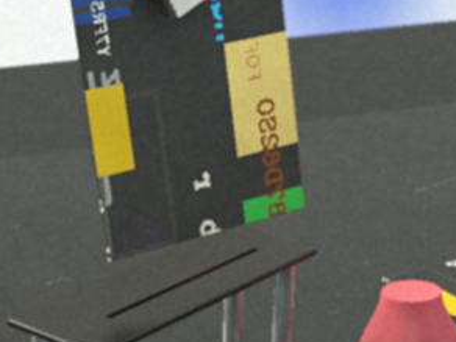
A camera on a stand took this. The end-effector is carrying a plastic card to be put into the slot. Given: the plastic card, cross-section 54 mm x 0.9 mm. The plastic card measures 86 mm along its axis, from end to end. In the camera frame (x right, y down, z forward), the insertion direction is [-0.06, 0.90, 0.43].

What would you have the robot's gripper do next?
Tilt the plastic card's rear end 8° to the right and 6° nearer to the camera, pivoting on its tip. Turn it 19° anticlockwise, as seen from its rear end. Move the plastic card 5 mm to the left and 3 mm nearer to the camera. Then guide it straight in.
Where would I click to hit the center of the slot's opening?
(186, 281)
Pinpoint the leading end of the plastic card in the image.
(210, 233)
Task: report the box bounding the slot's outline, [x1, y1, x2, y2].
[106, 248, 258, 317]
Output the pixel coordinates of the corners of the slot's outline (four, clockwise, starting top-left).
(106, 315), (253, 248), (258, 250), (112, 317)
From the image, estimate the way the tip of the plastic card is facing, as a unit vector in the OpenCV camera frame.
[0.10, 0.94, 0.34]
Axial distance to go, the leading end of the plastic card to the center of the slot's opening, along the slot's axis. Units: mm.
11 mm
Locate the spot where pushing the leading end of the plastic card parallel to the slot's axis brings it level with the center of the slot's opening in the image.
(209, 276)
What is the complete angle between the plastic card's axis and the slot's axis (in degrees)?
10°
